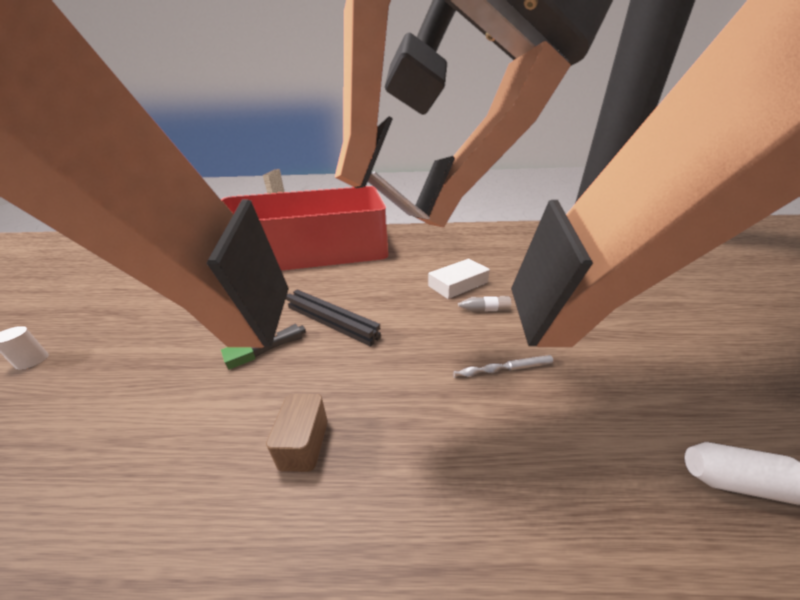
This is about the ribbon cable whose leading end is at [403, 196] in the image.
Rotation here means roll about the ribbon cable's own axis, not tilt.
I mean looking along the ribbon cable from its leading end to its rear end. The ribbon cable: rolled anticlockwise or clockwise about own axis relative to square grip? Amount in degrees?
12° clockwise

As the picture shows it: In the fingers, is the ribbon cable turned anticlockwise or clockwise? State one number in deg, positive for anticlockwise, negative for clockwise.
-12

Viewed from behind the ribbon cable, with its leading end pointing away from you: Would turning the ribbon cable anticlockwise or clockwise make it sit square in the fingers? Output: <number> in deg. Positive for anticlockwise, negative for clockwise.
-12
